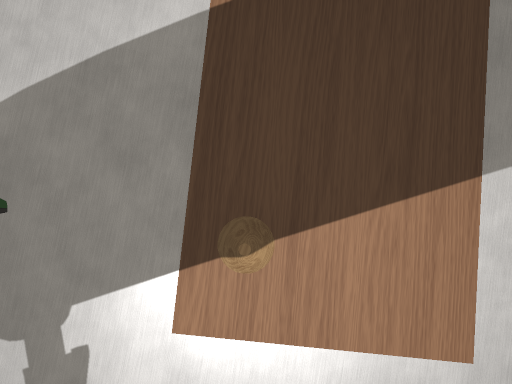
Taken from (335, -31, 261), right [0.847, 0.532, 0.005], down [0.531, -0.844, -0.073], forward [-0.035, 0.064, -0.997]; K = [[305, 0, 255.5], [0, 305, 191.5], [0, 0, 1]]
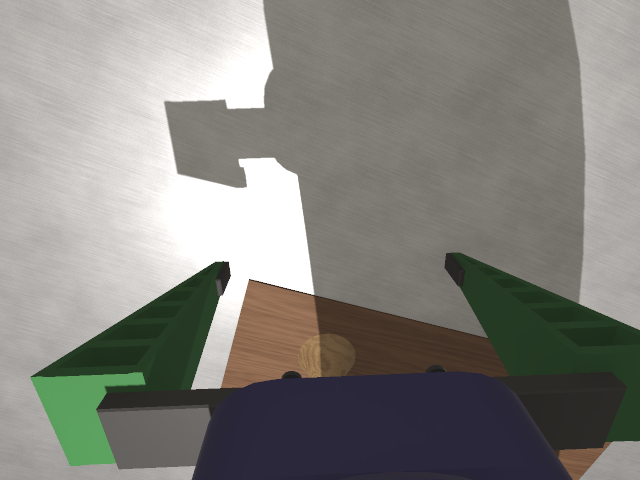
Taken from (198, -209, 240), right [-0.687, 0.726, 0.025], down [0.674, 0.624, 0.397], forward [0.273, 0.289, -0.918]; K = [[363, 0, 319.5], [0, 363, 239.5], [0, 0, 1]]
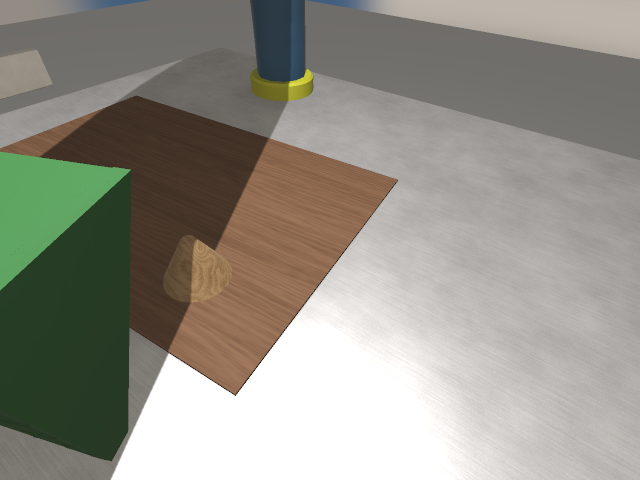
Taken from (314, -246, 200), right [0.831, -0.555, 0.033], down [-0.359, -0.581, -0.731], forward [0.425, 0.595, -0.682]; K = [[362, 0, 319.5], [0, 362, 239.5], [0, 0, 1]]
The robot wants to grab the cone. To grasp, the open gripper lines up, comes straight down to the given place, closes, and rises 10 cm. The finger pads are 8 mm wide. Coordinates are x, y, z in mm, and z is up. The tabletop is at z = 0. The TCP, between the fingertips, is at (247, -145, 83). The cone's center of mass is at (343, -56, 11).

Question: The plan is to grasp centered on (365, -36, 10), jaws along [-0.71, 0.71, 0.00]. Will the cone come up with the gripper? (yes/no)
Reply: no
